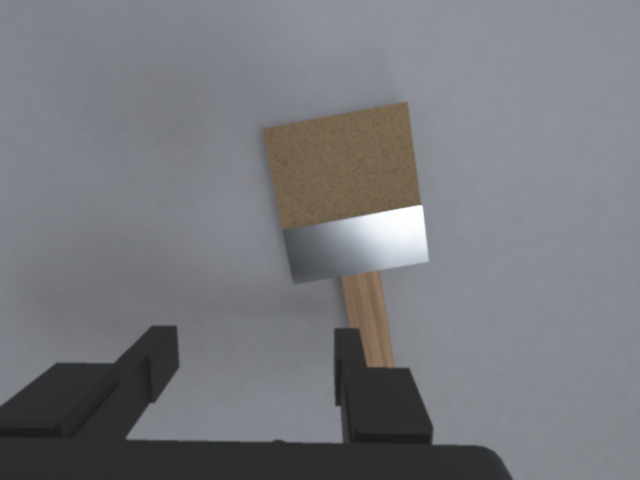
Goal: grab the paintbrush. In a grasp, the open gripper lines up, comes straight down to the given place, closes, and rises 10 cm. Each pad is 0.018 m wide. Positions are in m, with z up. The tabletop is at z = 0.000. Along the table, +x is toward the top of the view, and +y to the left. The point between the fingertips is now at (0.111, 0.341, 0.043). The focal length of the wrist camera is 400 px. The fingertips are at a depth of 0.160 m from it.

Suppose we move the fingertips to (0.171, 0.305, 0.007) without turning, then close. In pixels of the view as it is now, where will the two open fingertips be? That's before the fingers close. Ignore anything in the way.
(275, 188) and (411, 190)

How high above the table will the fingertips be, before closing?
0.007 m

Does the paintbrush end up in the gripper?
No.

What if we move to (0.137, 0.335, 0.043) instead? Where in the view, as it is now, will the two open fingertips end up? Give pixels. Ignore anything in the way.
(187, 285) and (348, 287)
